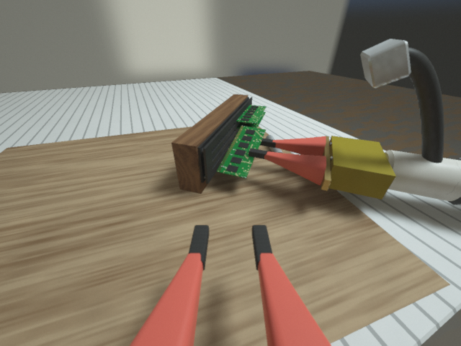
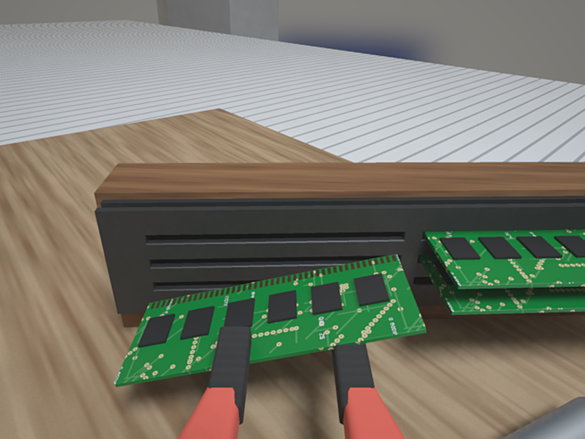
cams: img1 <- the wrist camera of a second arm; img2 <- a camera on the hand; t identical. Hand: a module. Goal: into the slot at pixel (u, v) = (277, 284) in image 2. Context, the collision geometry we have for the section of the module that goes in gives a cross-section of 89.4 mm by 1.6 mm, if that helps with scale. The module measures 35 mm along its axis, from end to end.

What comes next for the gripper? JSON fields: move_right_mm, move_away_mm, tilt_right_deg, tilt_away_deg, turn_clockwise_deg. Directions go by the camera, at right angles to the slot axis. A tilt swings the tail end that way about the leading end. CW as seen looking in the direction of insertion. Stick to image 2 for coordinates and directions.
{"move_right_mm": 2.8, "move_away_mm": 7.6, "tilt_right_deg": 3, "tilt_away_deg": 0, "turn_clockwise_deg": 15}

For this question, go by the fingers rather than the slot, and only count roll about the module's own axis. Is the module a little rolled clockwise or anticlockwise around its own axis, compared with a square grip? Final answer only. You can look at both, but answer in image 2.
anticlockwise
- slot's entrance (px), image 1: [225, 149]
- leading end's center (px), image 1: [230, 146]
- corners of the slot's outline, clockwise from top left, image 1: [235, 135], [235, 137], [212, 168], [212, 166]
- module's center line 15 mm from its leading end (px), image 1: [241, 148]
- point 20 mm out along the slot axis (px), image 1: [240, 152]
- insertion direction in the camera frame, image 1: [-0.95, -0.17, 0.25]
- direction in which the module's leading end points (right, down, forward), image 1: [-0.93, -0.21, 0.30]
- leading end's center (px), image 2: [269, 280]
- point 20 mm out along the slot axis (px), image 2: [279, 321]
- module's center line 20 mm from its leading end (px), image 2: [266, 320]
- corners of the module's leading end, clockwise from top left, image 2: [155, 301], [390, 254], [390, 258], [157, 304]
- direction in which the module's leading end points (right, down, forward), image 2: [0.00, -0.48, 0.88]
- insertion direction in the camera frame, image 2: [-0.06, -0.48, 0.88]
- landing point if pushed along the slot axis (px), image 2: [269, 267]
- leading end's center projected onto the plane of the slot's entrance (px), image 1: [224, 145]
